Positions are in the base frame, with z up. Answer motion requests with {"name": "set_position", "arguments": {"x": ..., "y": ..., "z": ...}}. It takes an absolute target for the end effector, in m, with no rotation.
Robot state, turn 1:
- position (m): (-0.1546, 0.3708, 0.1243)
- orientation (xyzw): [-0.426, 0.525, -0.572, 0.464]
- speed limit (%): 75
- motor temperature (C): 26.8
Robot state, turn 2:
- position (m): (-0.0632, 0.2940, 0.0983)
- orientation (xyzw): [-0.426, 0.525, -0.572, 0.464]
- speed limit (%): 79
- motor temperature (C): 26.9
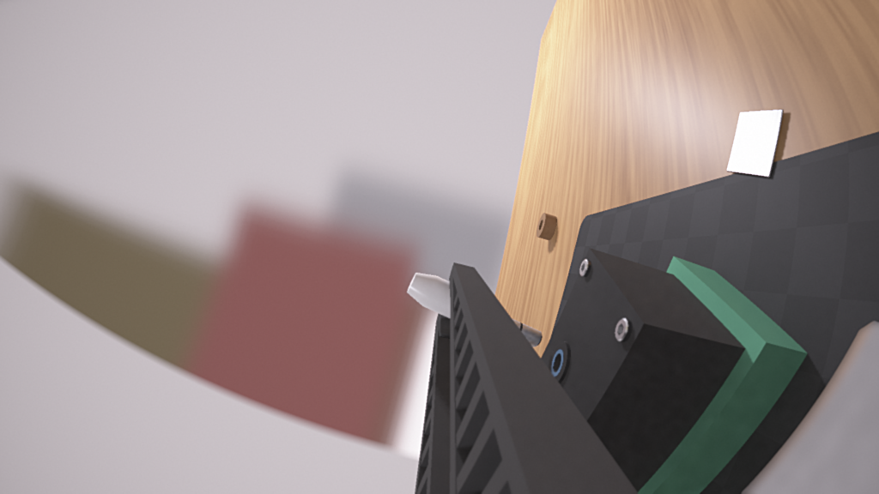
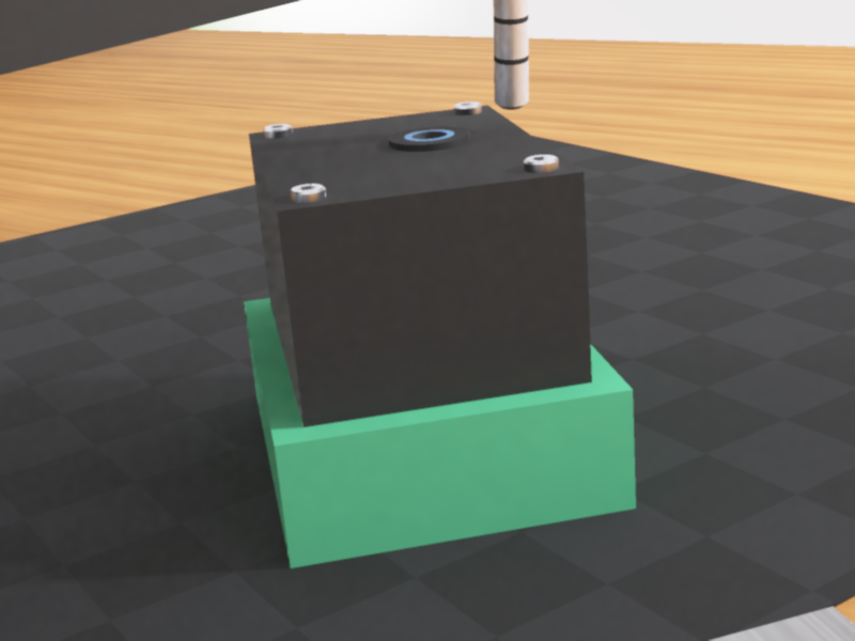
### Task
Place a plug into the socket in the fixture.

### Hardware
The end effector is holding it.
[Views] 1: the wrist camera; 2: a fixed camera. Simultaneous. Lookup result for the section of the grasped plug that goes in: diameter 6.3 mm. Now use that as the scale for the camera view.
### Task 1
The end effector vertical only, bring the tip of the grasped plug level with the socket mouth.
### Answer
{"name": "set_position", "arguments": {"x": -0.0632, "y": 0.2940, "z": 0.0951}}
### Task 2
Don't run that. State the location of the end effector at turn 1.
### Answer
(-0.1546, 0.3708, 0.1243)
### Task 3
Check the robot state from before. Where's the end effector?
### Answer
(-0.0632, 0.2940, 0.0983)
